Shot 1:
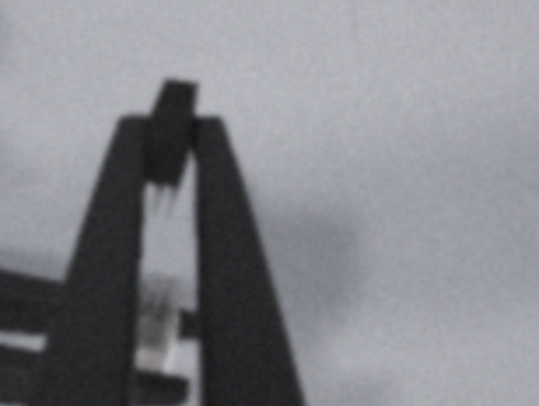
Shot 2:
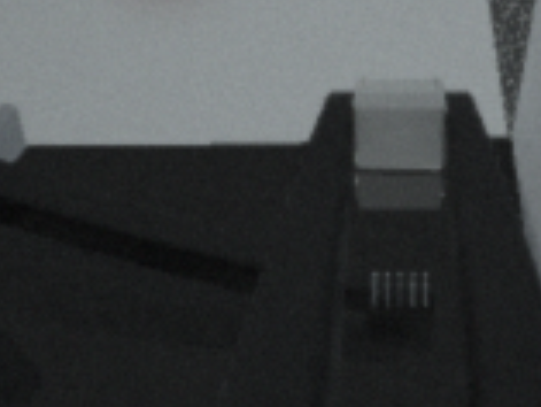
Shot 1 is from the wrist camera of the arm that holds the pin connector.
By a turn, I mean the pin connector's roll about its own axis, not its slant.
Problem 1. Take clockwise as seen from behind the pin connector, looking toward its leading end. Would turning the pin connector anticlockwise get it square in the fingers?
yes
